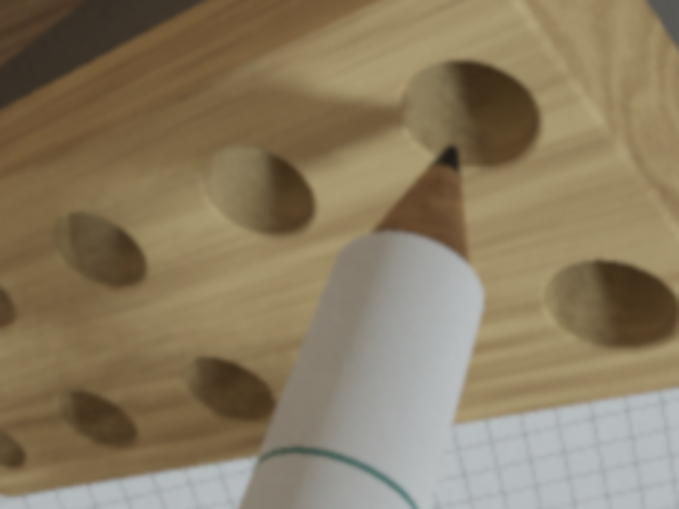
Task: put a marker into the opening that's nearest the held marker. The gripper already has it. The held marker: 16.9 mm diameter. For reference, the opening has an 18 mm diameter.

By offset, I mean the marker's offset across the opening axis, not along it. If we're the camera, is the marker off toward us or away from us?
toward us
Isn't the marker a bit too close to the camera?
Yes
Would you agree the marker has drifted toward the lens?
Yes
